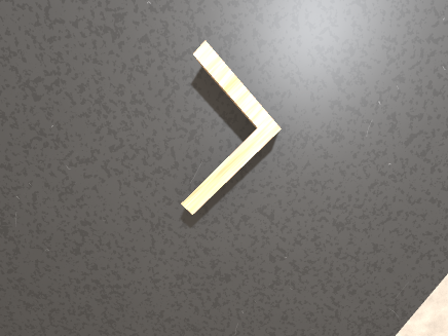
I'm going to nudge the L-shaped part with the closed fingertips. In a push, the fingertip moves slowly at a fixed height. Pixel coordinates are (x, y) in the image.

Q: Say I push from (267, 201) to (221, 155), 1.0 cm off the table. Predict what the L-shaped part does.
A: It slides, and turns clockwise by about 20° (seen from above).
